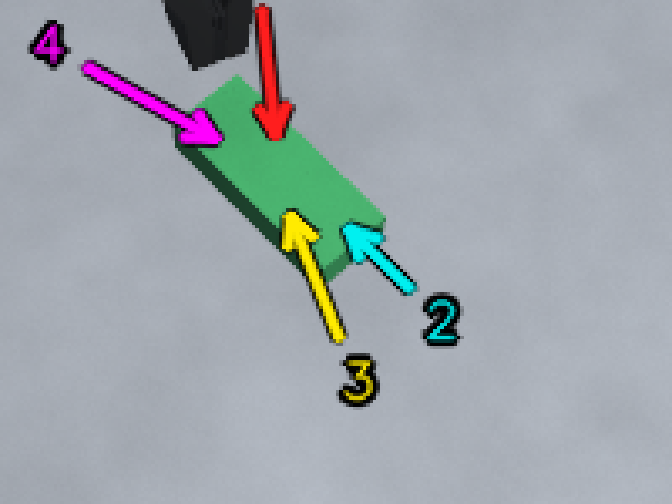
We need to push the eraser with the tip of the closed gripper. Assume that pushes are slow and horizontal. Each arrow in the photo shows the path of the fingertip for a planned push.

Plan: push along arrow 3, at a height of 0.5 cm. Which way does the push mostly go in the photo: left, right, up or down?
up

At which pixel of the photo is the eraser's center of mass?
(277, 180)

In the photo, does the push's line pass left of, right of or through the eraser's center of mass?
Through it

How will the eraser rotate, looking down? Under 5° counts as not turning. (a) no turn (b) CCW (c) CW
a
